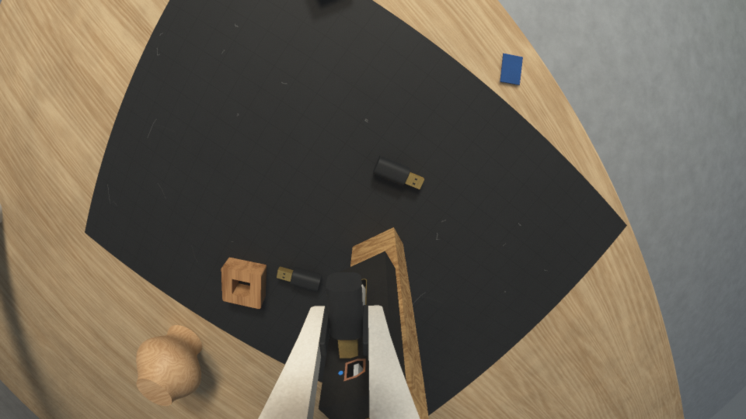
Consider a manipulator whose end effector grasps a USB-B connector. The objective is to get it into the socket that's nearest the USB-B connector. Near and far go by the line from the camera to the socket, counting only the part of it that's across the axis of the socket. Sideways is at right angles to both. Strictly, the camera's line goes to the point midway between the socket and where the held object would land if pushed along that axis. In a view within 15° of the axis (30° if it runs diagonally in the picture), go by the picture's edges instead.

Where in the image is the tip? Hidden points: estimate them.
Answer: (349, 351)

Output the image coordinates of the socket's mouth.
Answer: (355, 368)

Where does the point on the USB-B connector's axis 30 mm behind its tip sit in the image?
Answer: (344, 292)

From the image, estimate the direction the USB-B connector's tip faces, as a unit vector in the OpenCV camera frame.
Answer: [0.02, 0.93, 0.36]

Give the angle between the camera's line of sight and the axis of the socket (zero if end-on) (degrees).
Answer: 51 degrees

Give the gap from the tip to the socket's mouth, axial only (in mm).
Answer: 5.2 mm

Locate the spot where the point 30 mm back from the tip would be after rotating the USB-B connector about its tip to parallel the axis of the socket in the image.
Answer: (308, 299)

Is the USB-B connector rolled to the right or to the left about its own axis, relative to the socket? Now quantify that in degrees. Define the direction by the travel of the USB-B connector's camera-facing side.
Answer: Right, 1 degree

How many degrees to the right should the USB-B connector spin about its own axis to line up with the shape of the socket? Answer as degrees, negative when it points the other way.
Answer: -1

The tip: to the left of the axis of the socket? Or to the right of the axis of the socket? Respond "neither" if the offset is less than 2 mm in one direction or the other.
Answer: Right

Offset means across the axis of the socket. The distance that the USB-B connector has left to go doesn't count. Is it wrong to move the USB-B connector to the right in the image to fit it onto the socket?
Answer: Yes

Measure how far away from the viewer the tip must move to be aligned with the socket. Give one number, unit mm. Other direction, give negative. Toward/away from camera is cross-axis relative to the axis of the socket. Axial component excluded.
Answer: -4.7

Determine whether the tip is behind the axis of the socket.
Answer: Yes

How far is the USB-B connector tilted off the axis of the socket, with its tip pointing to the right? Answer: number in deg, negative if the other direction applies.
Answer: -23
